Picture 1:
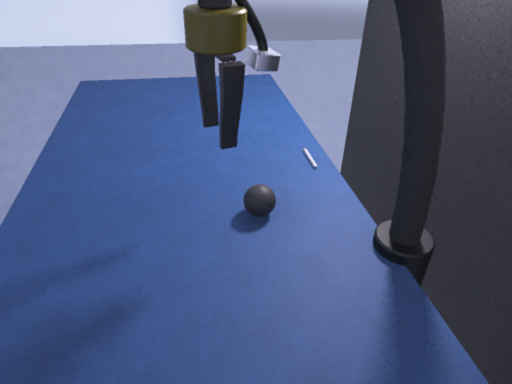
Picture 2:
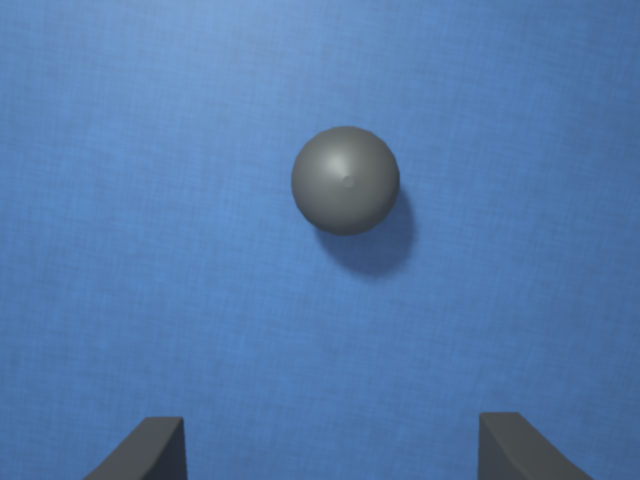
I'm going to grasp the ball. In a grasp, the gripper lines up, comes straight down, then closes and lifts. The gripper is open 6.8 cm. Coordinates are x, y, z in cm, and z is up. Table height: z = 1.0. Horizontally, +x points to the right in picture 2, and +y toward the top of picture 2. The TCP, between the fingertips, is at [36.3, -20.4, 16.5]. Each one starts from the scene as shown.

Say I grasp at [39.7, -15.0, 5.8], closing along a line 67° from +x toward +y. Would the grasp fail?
Yes.

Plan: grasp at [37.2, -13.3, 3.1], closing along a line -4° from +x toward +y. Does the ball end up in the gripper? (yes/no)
yes

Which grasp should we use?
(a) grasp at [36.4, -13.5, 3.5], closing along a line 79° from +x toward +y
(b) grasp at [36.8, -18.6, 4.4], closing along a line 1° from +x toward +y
(a)

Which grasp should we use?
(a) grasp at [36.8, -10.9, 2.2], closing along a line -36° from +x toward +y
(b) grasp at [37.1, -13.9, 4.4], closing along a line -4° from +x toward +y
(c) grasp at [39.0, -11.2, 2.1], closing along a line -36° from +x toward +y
(b)

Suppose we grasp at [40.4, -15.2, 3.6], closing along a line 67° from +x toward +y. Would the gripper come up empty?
Yes

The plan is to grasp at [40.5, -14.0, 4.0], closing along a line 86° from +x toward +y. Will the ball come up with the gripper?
No

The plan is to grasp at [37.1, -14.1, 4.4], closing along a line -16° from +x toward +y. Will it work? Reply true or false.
true
